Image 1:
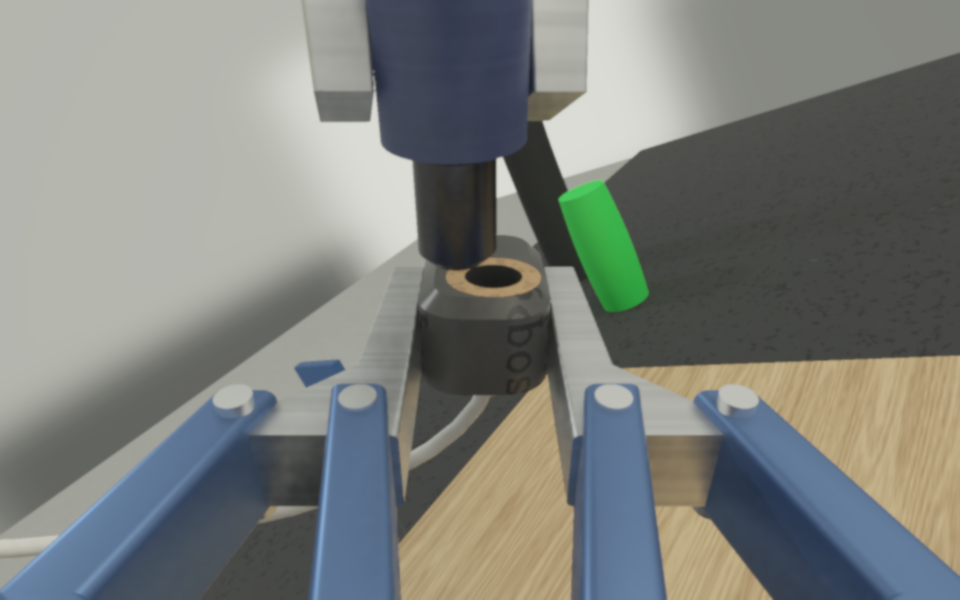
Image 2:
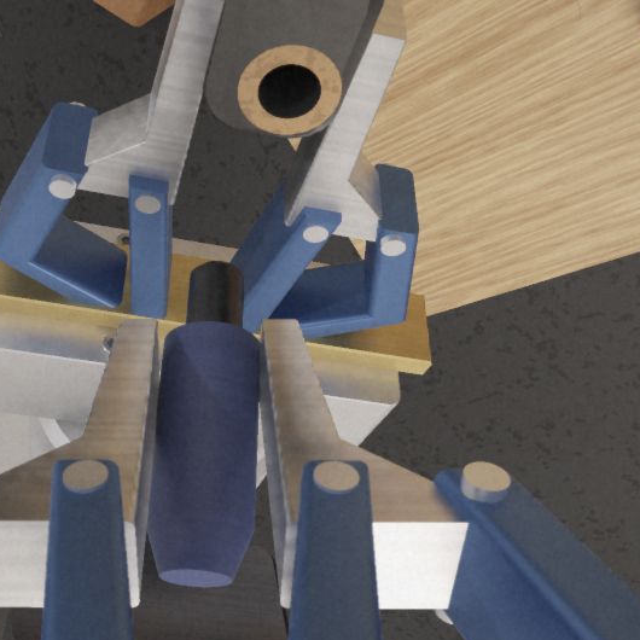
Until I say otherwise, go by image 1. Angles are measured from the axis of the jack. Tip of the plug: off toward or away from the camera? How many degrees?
Away, 7°
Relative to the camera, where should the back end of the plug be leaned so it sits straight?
Away from the camera
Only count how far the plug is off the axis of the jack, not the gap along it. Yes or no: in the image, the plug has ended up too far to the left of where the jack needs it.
Yes
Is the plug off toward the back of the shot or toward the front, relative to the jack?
Toward the front
